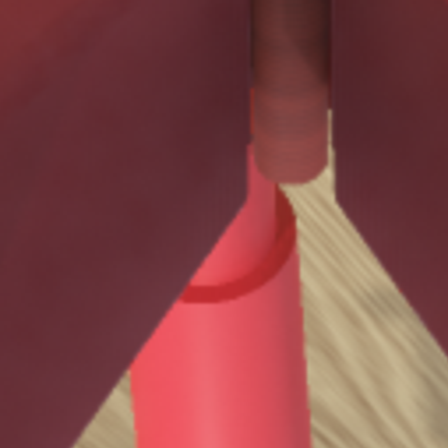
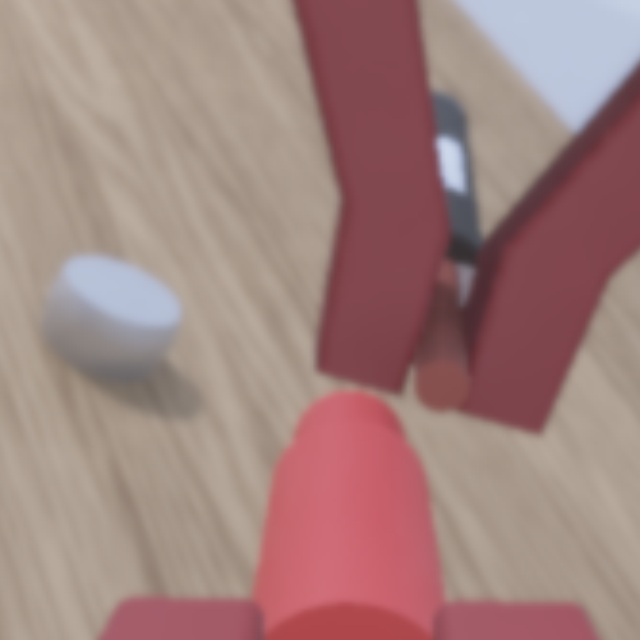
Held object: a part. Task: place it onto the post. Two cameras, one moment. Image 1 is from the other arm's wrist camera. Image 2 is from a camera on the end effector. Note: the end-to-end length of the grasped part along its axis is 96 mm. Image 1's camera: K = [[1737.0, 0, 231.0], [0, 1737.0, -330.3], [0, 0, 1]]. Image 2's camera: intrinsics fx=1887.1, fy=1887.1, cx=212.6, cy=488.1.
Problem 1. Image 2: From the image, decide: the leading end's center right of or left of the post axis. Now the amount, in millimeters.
Left, 9.0 mm
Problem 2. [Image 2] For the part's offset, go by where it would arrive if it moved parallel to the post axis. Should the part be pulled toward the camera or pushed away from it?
pulled
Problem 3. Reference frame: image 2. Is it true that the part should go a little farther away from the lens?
No
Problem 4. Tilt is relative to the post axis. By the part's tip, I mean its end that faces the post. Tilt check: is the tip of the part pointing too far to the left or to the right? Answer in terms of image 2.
left
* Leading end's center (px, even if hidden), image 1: (196, 103)
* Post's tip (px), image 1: (290, 155)
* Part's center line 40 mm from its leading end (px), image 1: (222, 422)
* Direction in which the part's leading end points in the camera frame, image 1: [-0.05, -0.85, -0.53]
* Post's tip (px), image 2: (441, 387)
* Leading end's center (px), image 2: (349, 443)
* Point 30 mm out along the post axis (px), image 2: (445, 497)
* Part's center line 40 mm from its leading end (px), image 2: (348, 607)
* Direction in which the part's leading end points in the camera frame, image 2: [0.07, -0.35, 0.93]
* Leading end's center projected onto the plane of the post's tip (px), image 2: (350, 434)
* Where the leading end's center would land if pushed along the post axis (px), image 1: (195, 79)
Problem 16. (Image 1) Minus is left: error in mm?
-7.0 mm
